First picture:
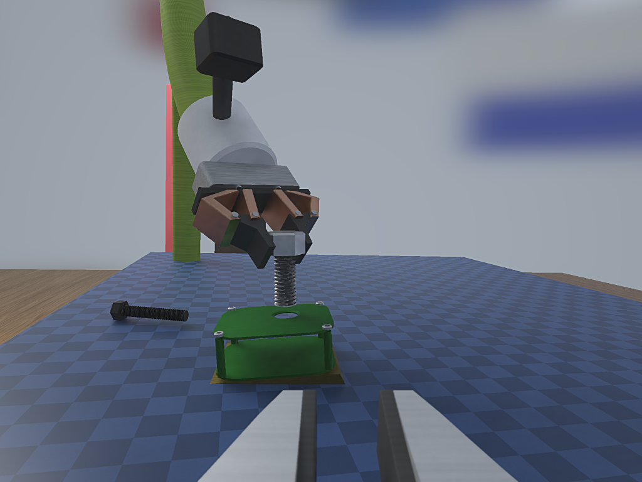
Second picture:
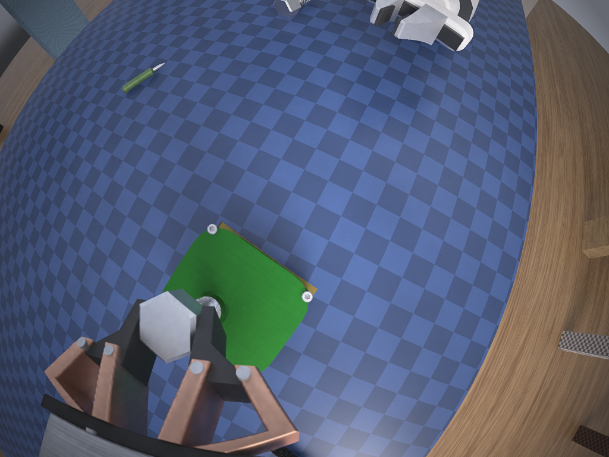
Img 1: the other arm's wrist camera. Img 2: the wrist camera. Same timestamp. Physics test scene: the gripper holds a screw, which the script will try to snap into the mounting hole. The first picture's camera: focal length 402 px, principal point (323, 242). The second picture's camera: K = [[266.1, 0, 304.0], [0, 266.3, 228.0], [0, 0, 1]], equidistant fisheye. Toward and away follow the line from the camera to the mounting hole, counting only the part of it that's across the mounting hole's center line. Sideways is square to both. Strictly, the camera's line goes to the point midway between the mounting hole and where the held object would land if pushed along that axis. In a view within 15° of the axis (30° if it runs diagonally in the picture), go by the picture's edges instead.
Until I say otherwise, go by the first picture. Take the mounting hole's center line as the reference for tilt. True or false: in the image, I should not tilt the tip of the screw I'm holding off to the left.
True
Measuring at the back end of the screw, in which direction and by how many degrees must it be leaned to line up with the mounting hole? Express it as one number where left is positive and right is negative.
+2.0°
